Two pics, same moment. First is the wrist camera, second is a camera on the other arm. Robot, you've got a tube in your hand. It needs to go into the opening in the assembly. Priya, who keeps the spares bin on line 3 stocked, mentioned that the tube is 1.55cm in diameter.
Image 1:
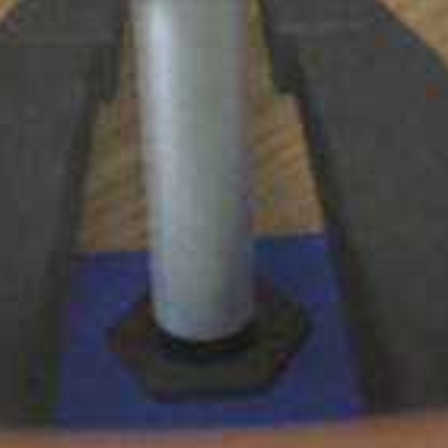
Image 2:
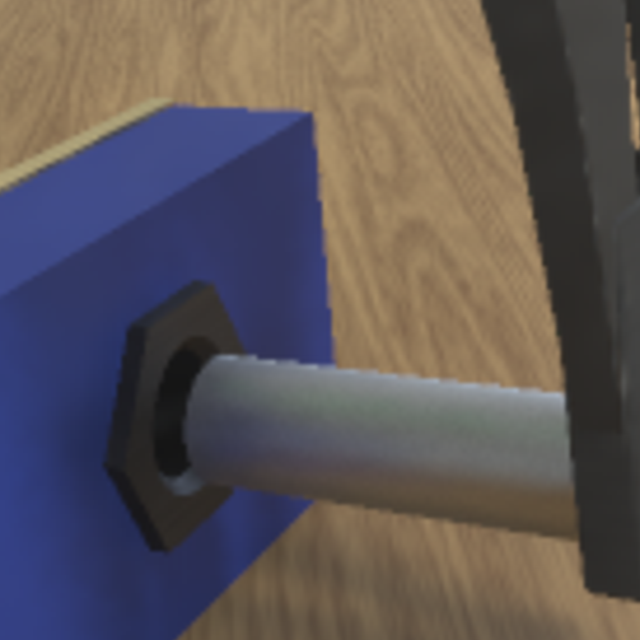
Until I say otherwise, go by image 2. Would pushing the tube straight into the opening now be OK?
No. Swing the tube's tail end 4° to the far side, pivoting on its leading end. Then slide it straight in.
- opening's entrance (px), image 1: (206, 326)
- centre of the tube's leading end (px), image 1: (204, 307)
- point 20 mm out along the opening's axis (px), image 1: (194, 222)
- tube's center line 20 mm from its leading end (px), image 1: (200, 201)
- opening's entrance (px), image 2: (192, 414)
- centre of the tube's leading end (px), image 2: (219, 418)
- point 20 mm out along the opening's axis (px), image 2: (336, 433)
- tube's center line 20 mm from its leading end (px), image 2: (360, 438)
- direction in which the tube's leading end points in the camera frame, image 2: [-0.84, 0.05, 0.54]
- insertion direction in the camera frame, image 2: [-0.87, 0.03, 0.49]
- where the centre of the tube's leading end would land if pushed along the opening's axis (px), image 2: (192, 415)
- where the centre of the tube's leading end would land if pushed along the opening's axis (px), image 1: (206, 326)
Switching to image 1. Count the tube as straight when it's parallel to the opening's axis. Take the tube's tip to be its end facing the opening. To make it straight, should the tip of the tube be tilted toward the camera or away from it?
The tip should be tilted 2° toward the camera.
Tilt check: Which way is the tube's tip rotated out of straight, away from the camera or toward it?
The tip is rotated 2° away from the camera.
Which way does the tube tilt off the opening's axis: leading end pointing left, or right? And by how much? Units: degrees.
left, 3°
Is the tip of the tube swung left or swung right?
It's swung left.
